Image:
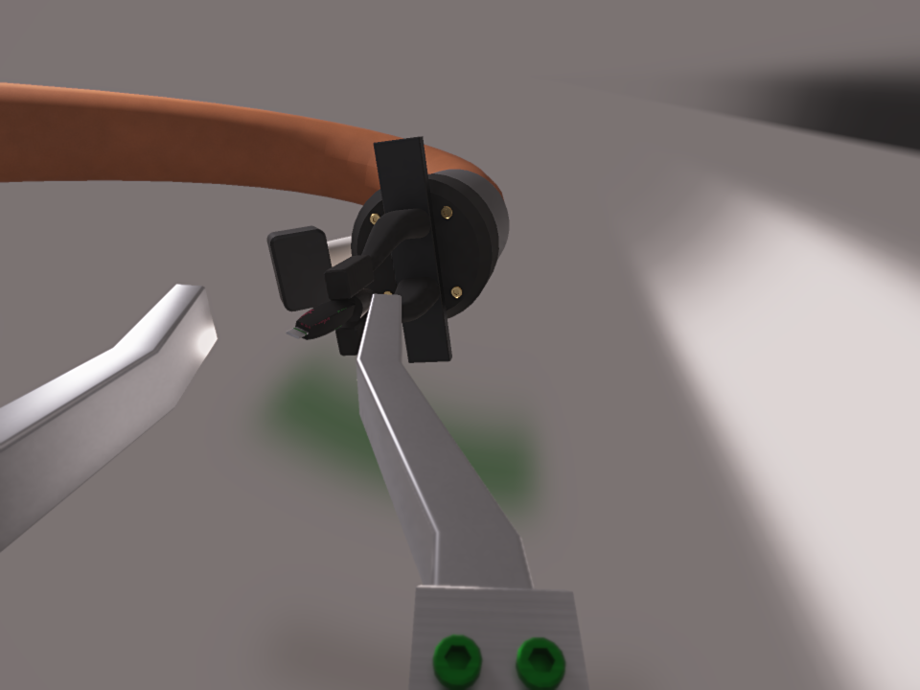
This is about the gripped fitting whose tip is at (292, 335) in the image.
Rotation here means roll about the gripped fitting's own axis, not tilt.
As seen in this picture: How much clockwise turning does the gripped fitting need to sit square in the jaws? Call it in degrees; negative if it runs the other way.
-25
